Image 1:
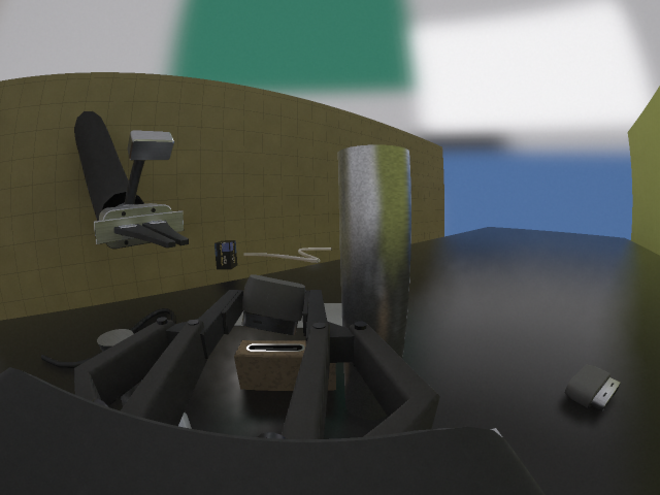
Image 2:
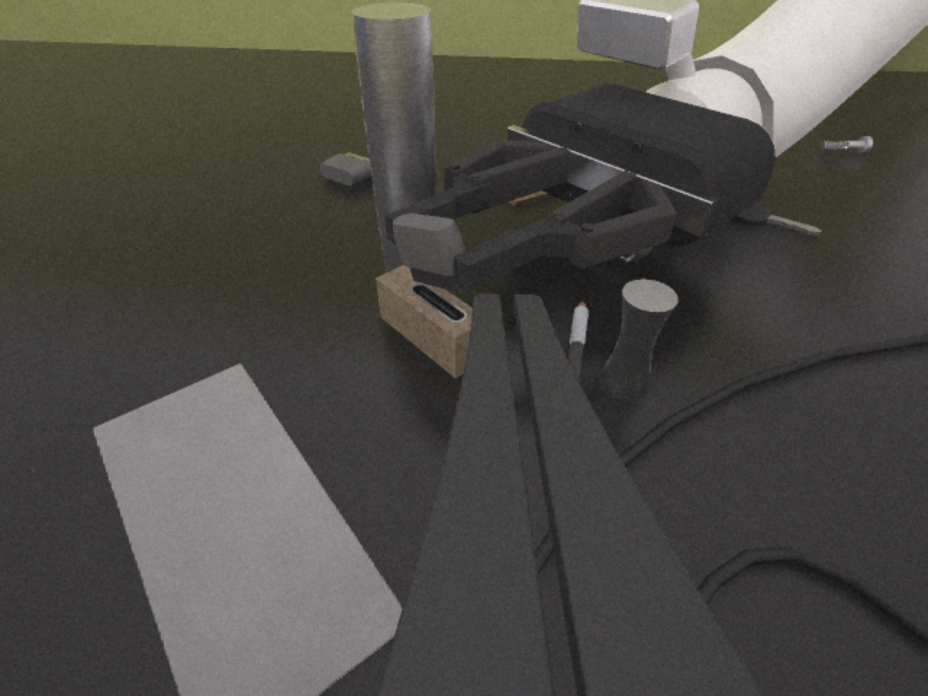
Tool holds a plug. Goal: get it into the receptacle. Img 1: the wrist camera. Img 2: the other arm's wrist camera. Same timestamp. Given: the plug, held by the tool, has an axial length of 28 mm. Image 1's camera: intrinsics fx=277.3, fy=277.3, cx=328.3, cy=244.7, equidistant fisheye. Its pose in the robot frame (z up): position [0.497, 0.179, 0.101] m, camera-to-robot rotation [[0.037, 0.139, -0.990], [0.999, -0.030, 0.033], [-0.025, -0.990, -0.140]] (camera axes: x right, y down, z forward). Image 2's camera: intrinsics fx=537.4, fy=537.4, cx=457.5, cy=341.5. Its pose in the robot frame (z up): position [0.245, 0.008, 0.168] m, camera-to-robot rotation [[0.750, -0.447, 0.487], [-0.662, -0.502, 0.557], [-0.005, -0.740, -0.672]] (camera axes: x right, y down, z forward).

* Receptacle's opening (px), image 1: [275, 347]
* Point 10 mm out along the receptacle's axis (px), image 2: [436, 283]
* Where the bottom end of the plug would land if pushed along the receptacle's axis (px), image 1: [270, 347]
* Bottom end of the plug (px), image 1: [268, 329]
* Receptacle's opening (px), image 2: [437, 301]
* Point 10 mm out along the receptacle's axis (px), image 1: [273, 332]
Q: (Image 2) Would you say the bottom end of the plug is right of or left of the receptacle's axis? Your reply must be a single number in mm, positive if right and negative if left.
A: 1.3
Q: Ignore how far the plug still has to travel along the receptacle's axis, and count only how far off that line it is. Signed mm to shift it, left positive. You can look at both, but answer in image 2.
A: 1.3 mm
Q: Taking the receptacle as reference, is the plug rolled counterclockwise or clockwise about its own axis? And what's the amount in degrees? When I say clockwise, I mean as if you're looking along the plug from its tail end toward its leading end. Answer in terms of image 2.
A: 7.0° counterclockwise
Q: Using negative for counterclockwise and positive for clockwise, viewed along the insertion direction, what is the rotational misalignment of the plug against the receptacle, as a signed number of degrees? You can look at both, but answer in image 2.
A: -7.0°
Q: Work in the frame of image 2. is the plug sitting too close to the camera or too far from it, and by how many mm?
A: too close to the camera, 2.6 mm
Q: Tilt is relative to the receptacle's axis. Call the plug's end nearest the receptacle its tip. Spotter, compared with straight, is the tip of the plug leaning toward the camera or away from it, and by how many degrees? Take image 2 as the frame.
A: Toward the camera, 7.9°
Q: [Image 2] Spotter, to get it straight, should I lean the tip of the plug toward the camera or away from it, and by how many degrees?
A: Away from the camera, 7.9°
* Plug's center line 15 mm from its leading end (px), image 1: [273, 304]
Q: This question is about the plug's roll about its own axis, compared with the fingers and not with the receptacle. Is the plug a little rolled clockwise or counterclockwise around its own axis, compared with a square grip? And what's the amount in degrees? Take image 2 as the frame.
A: 7.5° counterclockwise
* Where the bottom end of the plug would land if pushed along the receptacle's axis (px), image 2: [440, 305]
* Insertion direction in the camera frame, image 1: [0.03, 0.99, 0.14]
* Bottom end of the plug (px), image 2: [440, 283]
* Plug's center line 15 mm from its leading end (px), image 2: [430, 251]
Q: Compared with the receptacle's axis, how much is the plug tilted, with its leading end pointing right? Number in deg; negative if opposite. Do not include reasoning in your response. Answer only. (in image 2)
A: 12.5
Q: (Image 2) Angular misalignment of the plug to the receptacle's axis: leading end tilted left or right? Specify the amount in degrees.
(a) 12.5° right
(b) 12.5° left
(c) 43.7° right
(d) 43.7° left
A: a
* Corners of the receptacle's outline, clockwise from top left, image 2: [409, 288], [421, 283], [467, 315], [455, 322]
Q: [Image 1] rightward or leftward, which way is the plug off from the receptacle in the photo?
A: leftward
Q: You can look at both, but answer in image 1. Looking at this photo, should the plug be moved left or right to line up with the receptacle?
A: It should be moved right.
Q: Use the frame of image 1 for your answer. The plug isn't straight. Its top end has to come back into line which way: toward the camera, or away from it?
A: toward
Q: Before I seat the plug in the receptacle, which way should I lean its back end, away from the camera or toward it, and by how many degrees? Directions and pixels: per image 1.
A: Toward the camera, by 2.1 degrees.
